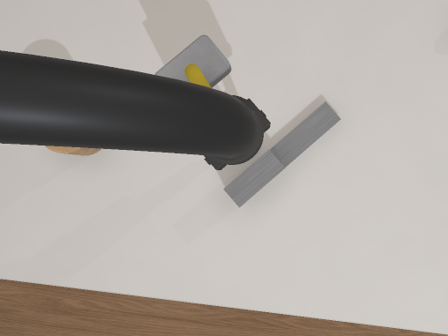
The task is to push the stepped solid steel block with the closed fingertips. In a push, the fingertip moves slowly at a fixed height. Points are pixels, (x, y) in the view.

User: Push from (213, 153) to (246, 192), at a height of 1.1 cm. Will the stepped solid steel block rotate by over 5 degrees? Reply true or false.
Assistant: true
